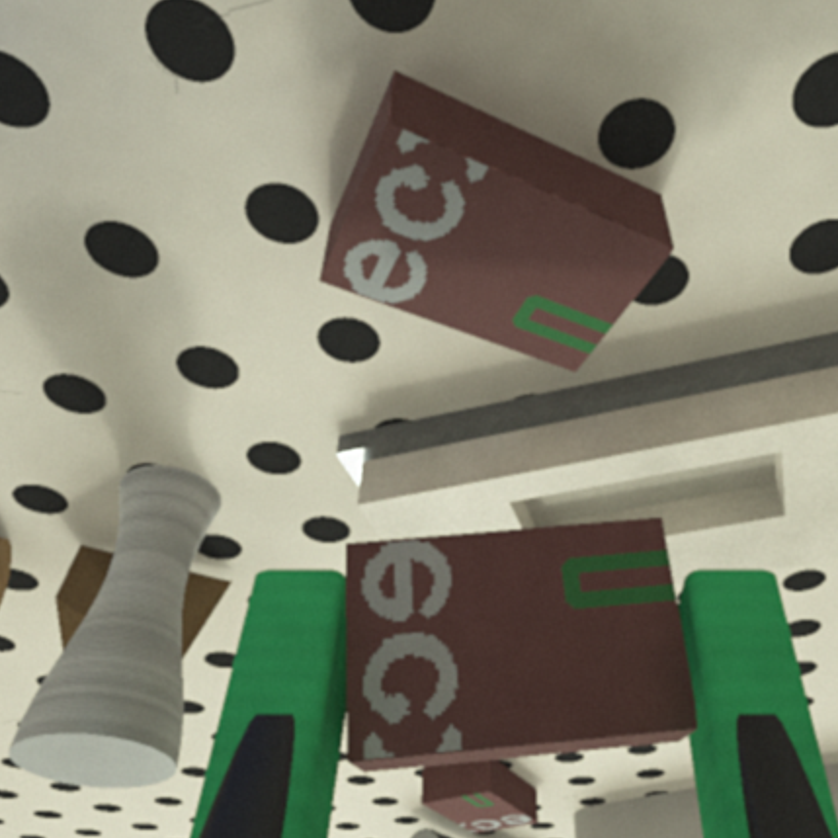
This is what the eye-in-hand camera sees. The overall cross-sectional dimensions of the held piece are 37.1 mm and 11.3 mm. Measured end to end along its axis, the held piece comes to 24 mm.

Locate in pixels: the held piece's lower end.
(505, 545)
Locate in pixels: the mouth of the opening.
(649, 509)
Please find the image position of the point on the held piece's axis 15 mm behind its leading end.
(516, 668)
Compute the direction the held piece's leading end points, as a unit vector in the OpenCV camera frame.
[-0.09, -0.90, 0.44]
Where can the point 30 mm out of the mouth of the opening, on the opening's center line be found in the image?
(676, 677)
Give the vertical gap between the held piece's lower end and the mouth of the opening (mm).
25 mm
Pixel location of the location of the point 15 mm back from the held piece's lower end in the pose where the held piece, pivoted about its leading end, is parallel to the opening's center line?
(507, 659)
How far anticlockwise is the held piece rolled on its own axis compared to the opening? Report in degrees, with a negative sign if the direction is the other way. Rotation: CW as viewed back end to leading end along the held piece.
-15
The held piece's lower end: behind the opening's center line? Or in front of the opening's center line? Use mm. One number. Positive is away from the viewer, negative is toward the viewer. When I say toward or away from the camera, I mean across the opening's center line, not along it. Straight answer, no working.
-31
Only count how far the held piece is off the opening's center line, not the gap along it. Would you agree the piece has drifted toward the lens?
Yes
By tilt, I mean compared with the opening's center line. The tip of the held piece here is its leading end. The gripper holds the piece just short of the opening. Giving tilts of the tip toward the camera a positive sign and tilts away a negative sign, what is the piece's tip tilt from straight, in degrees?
+14°
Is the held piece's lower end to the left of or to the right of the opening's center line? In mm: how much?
left, 21 mm
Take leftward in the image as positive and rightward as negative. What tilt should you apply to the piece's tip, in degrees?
-2°
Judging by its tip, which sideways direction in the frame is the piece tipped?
Left
